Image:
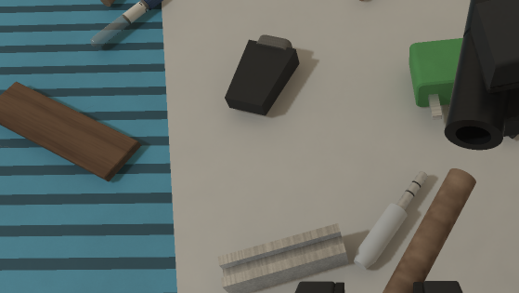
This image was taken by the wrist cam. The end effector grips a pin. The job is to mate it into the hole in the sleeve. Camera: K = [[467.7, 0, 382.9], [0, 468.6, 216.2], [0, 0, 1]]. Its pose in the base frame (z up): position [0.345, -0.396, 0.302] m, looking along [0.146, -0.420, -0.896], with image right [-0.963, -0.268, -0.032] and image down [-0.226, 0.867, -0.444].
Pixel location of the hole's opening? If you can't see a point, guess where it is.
[473, 135]
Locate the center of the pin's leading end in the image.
[462, 176]
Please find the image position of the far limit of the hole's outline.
[471, 144]
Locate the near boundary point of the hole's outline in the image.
[474, 126]
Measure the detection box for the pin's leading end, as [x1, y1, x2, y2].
[449, 168, 476, 185]
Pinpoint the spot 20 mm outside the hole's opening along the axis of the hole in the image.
[461, 201]
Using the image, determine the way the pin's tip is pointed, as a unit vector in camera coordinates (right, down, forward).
[0.48, -0.84, 0.24]
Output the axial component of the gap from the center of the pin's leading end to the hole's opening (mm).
8 mm
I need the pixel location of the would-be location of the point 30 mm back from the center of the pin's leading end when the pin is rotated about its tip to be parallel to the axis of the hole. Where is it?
[445, 275]
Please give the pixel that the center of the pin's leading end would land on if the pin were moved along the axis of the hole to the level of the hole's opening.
[466, 153]
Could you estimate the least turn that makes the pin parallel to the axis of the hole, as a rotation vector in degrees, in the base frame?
[1, 2, 16]
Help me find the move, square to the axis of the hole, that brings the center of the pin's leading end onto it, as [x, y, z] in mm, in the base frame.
[-0.6, 1.4, 10.9]
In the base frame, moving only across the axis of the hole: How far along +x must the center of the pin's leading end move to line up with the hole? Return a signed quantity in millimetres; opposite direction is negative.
-1
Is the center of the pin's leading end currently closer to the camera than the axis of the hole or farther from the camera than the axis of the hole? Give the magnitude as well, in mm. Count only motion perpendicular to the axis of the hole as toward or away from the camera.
Farther, 11 mm
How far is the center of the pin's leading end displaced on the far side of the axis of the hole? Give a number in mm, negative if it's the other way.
11
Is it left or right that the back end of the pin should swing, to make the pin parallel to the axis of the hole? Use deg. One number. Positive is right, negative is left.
17
